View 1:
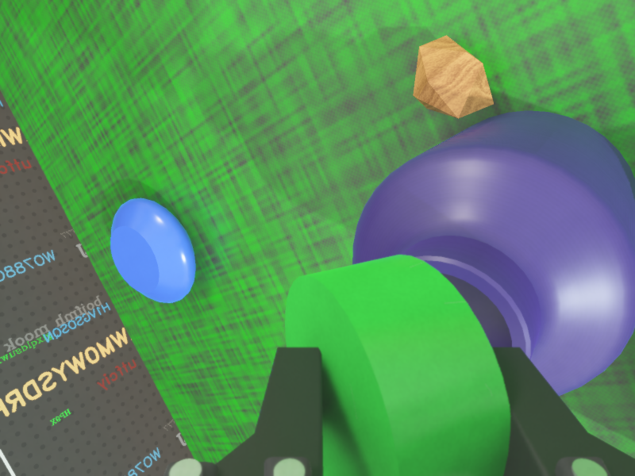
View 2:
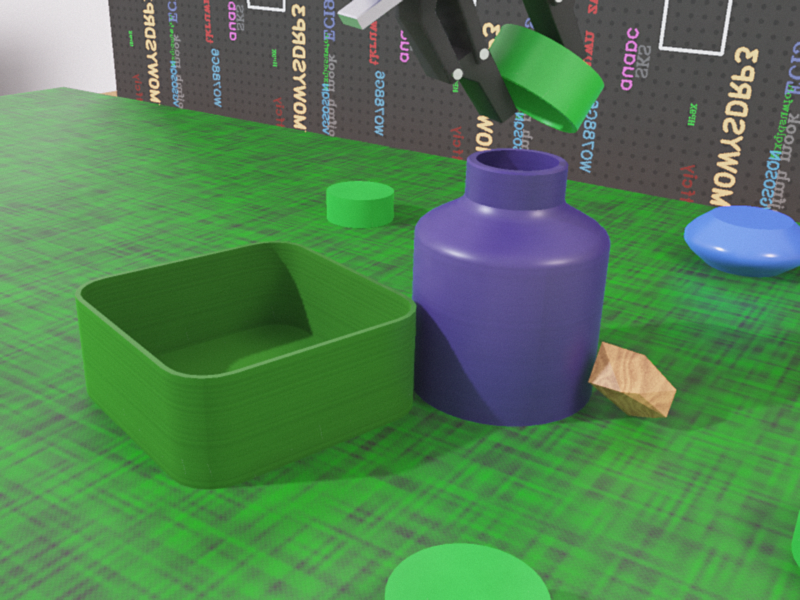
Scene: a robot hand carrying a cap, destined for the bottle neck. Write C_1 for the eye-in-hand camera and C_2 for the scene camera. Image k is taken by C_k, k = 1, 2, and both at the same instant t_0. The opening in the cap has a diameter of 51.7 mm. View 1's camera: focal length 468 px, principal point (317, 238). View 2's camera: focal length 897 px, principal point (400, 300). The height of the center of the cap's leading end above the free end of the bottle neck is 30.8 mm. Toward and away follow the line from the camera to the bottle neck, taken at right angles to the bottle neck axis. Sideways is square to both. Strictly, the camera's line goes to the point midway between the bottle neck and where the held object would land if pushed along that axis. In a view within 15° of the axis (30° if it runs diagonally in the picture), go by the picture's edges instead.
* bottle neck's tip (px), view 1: (439, 335)
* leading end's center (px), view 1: (422, 371)
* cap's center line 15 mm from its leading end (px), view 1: (365, 390)
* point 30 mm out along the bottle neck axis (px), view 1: (399, 395)
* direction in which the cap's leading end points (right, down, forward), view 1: [0.92, -0.17, 0.36]
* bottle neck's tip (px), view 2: (517, 159)
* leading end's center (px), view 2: (525, 102)
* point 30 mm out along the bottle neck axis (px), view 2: (522, 99)
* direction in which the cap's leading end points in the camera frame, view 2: [-0.52, 0.85, 0.07]
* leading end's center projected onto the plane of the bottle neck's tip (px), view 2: (520, 165)
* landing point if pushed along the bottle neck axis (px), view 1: (461, 310)
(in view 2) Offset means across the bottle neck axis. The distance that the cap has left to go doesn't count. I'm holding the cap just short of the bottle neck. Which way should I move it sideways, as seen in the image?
Left.
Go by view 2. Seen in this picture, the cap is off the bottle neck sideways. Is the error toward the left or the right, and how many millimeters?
Toward the right, 2 mm
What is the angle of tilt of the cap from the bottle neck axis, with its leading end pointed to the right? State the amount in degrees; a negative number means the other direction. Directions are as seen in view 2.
-27.0
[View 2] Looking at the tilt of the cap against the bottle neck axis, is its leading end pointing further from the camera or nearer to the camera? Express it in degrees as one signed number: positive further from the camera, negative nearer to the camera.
-22.1
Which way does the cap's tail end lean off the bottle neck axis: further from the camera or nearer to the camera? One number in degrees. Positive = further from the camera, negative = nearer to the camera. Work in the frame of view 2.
22.1
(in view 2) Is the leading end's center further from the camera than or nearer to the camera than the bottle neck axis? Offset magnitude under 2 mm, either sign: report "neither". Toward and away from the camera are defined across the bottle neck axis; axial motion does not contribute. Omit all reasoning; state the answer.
nearer
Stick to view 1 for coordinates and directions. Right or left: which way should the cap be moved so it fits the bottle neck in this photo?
left
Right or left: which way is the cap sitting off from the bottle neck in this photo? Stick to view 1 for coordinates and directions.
right
